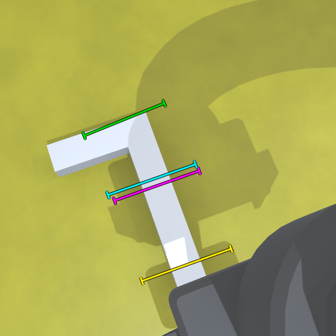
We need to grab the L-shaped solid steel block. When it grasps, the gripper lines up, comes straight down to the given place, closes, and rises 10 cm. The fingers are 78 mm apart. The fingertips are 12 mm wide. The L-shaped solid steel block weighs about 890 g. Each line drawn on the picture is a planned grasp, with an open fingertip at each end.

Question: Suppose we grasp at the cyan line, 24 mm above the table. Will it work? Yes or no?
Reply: No
